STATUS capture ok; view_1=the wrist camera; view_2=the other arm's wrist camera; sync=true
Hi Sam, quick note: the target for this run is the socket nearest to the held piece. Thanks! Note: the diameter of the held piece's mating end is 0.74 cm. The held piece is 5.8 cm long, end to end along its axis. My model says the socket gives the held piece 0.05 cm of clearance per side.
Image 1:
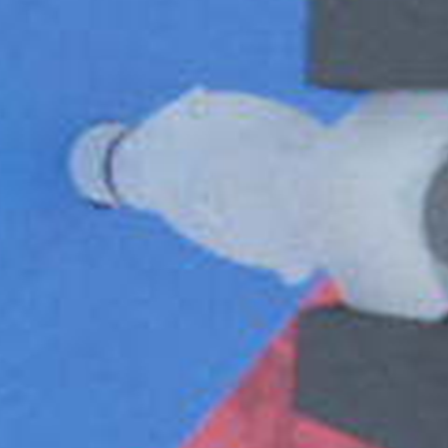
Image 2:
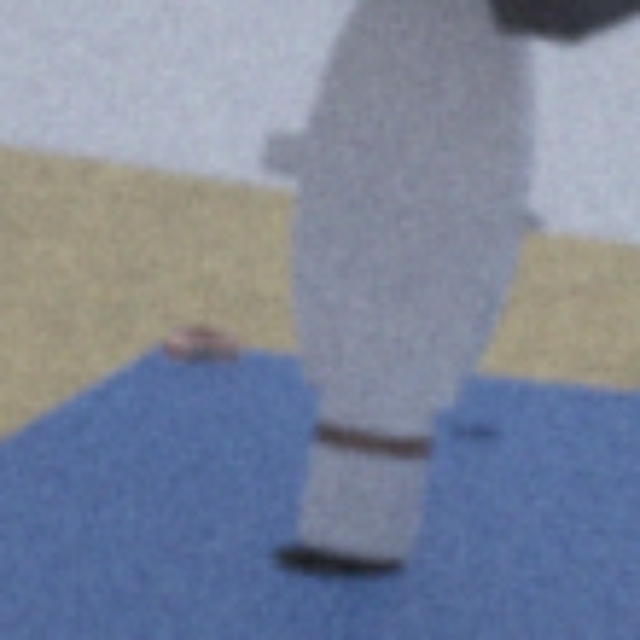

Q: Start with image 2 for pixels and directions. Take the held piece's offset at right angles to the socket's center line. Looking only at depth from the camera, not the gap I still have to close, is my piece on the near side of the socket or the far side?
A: It's on the far side.
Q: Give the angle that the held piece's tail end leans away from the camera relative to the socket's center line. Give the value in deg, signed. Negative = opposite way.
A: +8
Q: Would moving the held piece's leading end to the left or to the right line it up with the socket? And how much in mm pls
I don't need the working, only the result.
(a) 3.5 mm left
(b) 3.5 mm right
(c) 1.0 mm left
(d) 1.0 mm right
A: c
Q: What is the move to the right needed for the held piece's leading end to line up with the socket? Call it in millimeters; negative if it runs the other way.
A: -1.0
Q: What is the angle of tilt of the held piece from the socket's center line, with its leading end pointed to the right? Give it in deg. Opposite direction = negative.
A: -7
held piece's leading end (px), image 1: (101, 162)
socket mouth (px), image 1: (105, 164)
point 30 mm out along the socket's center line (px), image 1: (345, 175)
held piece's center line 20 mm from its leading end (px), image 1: (222, 178)
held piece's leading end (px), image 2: (355, 546)
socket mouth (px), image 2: (338, 559)
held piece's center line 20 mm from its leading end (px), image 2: (406, 238)
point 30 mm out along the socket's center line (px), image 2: (358, 91)
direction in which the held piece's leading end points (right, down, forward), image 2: [-0.17, 0.98, 0.13]
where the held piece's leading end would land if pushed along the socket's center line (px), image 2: (354, 558)
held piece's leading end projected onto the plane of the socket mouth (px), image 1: (96, 162)
